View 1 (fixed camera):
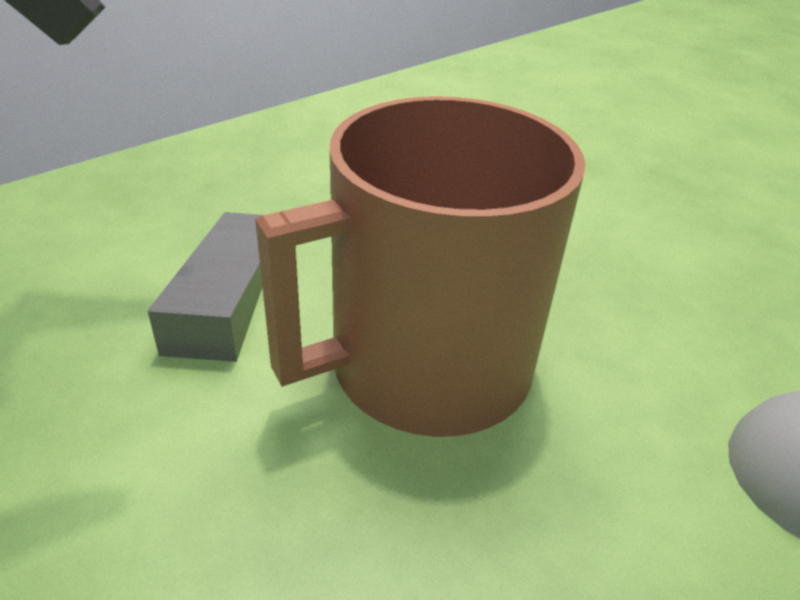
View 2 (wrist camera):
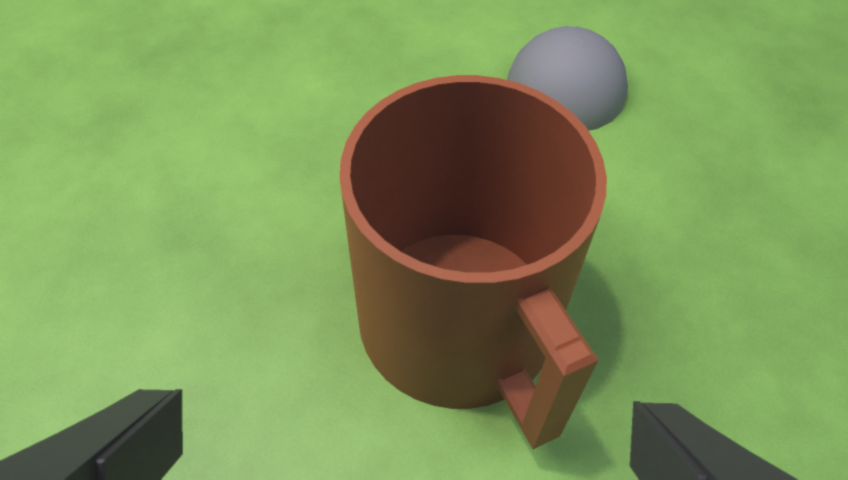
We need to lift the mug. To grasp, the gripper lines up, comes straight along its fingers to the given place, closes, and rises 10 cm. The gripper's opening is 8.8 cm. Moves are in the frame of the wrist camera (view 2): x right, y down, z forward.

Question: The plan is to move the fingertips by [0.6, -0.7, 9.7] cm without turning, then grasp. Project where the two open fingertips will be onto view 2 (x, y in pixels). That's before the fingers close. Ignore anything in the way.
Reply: [299, 327] and [566, 334]

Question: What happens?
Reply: A finger hits the mug on the way in.
